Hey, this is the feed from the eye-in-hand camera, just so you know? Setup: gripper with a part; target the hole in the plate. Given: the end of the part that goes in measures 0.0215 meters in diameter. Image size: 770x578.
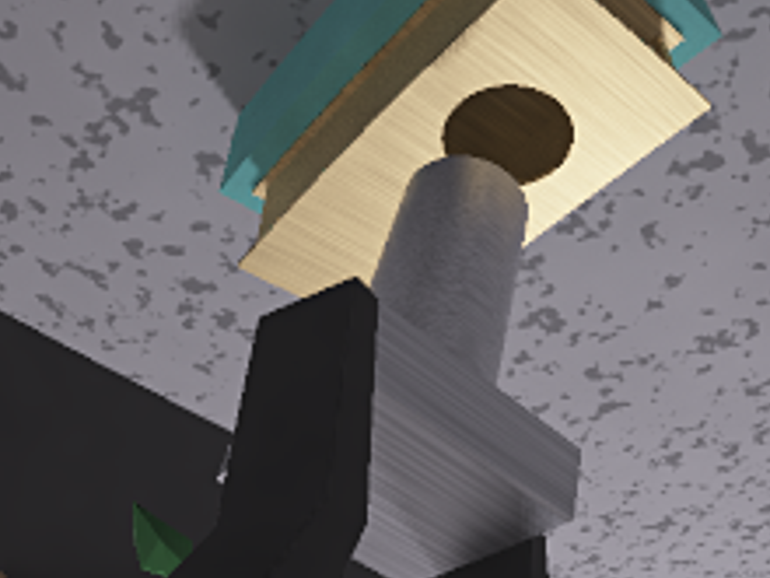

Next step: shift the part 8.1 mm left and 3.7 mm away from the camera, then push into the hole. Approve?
No. That move goes the wrong way. Tilt the part's back end 11° right and 6° away from the camera, pivoting on its leading end. Shift the part 8.1 mm right and 3.7 mm away from the camera. Then guide it straight in.
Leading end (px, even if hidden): (467, 201)
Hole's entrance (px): (508, 138)
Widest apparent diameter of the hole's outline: 133 px
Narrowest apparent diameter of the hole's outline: 102 px
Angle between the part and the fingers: 12°
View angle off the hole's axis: 38°
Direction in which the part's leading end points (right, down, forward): [0.17, -0.78, 0.61]
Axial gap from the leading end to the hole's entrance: 21.3 mm
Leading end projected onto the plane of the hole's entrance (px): (464, 126)
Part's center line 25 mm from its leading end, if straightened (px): (472, 312)
